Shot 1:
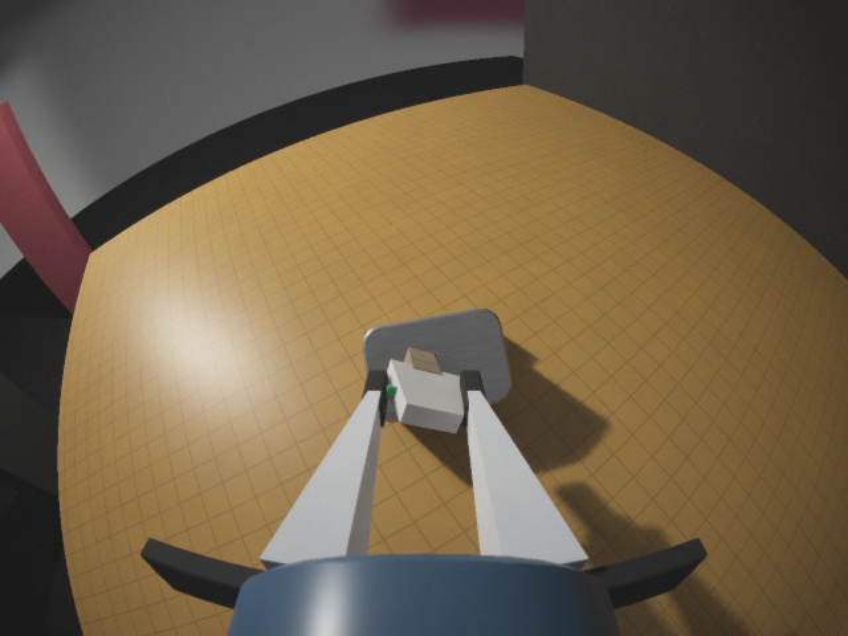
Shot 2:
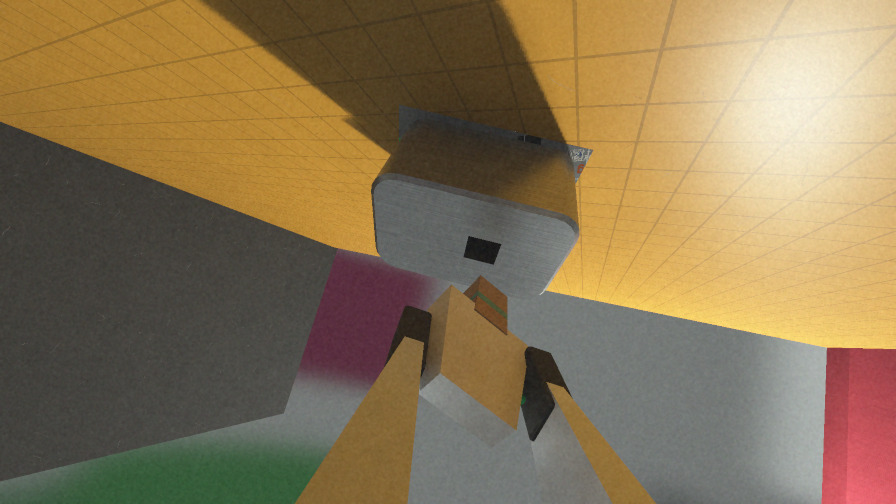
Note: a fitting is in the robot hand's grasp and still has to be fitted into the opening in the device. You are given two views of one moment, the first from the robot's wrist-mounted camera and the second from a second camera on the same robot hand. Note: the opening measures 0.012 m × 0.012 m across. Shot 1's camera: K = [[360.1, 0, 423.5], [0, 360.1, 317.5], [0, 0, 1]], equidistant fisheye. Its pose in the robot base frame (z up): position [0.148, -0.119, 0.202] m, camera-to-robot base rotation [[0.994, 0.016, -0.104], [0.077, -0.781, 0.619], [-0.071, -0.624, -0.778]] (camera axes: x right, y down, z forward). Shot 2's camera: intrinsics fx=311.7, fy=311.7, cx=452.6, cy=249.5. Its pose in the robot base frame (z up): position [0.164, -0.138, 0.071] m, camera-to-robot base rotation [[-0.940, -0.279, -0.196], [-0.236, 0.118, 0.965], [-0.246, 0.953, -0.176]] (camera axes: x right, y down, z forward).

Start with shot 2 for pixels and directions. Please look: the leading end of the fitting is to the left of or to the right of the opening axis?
Right
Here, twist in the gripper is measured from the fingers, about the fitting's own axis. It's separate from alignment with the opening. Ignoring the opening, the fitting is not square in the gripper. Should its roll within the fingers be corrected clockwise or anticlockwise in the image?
Anticlockwise
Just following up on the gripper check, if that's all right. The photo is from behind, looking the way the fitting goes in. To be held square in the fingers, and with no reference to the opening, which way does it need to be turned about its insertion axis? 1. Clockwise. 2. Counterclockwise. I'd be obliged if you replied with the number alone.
2
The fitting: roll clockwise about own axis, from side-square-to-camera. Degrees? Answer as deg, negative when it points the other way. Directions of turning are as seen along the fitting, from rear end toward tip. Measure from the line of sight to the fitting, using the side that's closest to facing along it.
34
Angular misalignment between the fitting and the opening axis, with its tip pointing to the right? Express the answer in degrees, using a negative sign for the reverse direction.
-1
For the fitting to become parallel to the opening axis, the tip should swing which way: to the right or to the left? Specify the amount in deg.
1° right
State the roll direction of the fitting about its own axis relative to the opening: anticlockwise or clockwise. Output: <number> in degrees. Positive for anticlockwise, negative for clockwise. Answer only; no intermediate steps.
-26
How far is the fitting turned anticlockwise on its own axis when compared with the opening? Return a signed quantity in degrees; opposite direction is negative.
-26
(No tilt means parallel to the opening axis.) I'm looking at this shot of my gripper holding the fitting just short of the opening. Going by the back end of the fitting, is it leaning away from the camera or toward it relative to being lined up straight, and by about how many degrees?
Toward the camera, 26°
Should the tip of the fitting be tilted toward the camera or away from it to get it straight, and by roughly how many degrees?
Toward the camera, 26°
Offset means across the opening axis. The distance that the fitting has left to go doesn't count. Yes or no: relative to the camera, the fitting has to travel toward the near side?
Yes
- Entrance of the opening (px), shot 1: (425, 368)
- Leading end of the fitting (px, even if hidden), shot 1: (416, 360)
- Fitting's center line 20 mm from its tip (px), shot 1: (421, 380)
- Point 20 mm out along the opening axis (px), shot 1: (426, 368)
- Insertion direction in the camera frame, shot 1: [-0.02, 0.14, 0.99]
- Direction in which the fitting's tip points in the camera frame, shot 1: [-0.12, -0.29, 0.95]
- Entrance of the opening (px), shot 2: (481, 250)
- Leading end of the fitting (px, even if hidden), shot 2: (483, 293)
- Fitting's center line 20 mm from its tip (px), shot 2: (478, 327)
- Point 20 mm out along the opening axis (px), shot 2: (472, 295)
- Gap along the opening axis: 15 mm
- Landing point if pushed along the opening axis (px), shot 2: (488, 260)
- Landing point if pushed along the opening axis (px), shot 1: (416, 360)
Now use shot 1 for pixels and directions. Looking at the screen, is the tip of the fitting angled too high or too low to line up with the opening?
Too high
